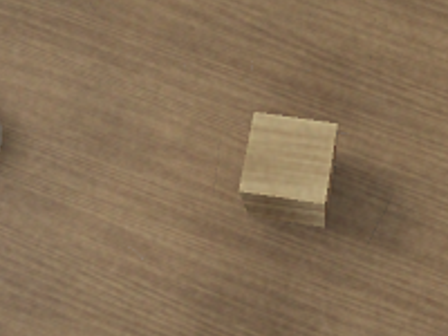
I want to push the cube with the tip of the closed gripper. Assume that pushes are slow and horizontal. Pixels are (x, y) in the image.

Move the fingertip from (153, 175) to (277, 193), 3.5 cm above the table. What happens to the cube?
It slides, and turns counterclockwise by about 35° (seen from above).

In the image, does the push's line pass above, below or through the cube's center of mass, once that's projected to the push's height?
Below it

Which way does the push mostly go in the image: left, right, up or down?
right
